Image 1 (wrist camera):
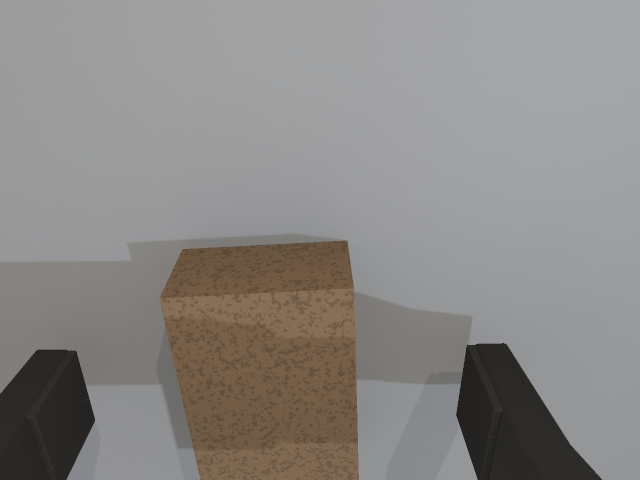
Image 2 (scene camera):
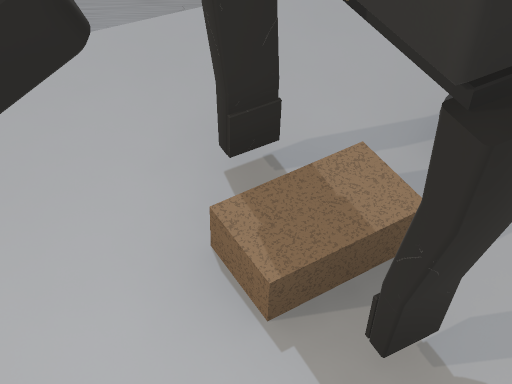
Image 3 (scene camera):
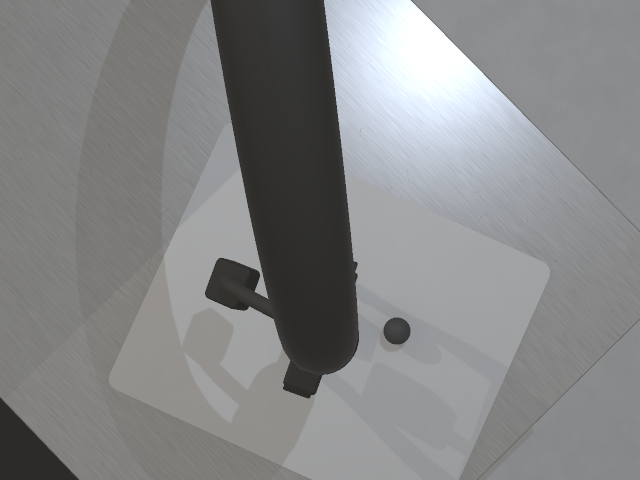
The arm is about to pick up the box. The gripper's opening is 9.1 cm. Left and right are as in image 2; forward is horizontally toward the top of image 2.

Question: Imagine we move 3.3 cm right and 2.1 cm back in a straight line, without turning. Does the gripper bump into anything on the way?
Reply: Yes
